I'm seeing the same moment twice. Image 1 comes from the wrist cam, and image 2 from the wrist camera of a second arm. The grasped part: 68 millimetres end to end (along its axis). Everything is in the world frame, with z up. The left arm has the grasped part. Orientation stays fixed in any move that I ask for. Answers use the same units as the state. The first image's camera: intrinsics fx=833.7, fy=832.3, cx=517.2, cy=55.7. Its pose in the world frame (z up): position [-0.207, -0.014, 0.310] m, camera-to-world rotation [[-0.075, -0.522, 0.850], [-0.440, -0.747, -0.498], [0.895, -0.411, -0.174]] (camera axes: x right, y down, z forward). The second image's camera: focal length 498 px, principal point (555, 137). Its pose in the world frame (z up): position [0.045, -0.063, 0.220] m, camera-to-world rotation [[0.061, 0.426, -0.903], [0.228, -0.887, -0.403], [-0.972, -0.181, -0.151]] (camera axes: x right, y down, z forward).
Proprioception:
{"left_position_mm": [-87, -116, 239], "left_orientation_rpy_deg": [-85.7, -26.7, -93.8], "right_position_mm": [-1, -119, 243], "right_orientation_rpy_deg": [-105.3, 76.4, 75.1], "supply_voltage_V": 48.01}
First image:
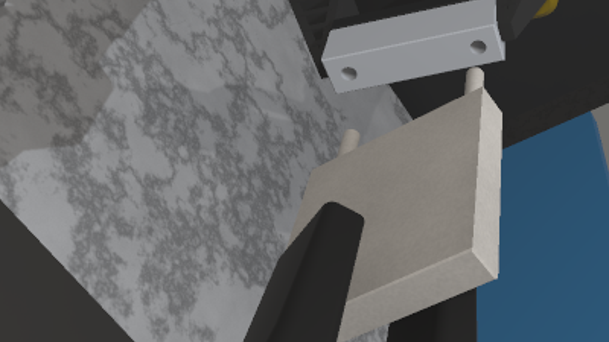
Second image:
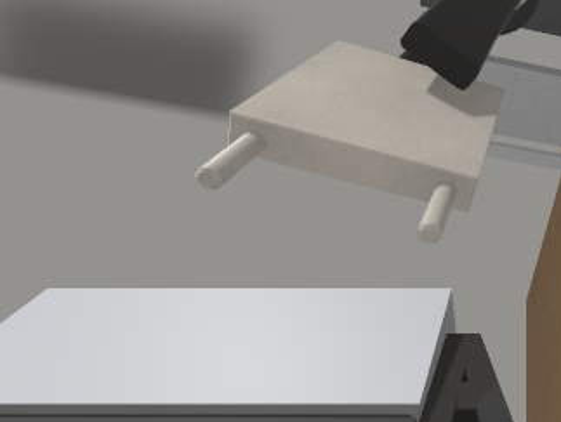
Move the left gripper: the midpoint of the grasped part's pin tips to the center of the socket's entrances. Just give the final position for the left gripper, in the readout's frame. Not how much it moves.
[-63, -117, 238]
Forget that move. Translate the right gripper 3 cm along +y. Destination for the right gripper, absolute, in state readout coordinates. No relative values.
[-1, -89, 243]
